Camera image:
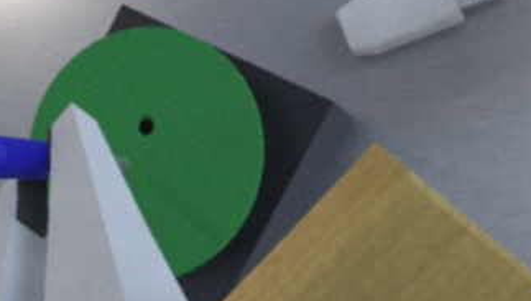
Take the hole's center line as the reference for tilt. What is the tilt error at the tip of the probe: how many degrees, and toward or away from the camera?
6° away from the camera
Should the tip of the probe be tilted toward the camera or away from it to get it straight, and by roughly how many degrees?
Toward the camera, 6°
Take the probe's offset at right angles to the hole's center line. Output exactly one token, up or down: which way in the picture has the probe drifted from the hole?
down
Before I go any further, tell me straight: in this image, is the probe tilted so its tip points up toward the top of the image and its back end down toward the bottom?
Yes
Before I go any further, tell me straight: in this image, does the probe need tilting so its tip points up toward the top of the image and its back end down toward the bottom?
No
